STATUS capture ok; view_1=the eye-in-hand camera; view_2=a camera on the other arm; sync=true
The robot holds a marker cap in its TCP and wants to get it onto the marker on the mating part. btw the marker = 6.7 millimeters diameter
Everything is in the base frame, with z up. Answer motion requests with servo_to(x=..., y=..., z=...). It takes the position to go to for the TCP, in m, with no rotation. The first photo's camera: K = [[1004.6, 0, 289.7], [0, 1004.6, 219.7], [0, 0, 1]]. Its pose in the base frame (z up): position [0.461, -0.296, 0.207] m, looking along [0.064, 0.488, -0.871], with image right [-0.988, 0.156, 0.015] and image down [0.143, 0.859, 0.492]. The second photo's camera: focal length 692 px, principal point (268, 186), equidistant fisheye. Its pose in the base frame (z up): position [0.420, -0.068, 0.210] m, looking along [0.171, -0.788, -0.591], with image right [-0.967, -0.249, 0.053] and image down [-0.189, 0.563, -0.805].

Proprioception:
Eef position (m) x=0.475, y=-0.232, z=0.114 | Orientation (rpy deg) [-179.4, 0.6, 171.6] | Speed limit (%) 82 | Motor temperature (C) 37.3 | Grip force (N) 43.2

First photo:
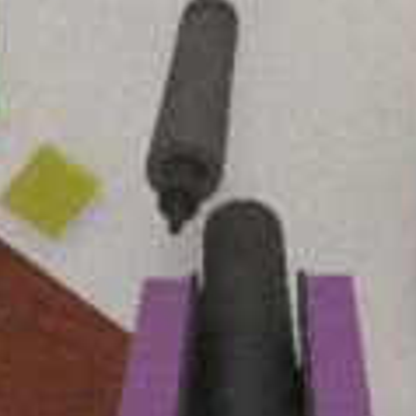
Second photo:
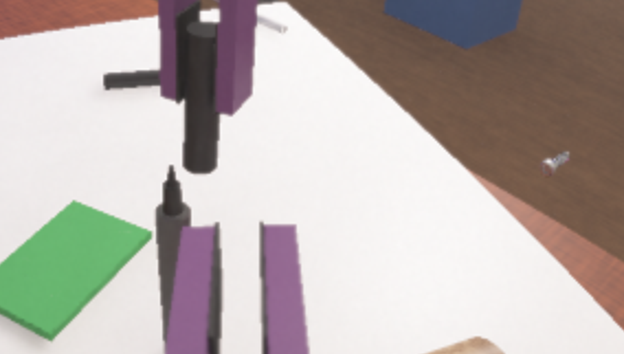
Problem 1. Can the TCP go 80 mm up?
servo_to(x=0.475, y=-0.232, z=0.194)
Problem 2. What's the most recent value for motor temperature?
37.3 C
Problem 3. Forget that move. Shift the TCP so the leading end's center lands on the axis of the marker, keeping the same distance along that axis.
servo_to(x=0.485, y=-0.232, z=0.114)
